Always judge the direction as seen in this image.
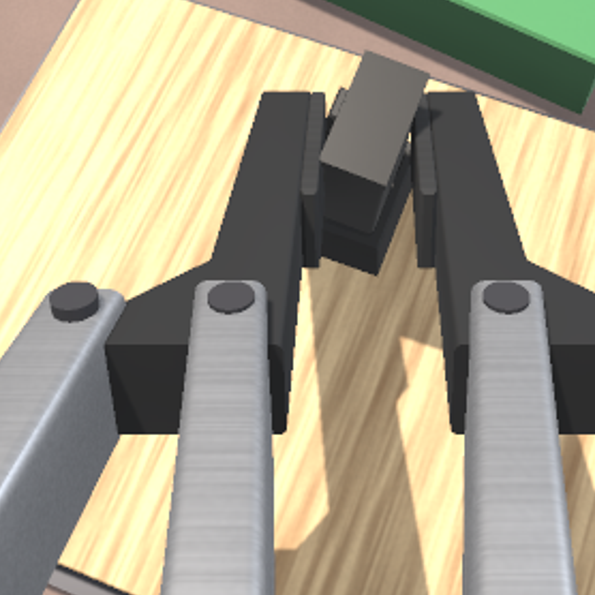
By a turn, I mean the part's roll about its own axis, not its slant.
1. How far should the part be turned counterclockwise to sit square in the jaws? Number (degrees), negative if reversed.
+21
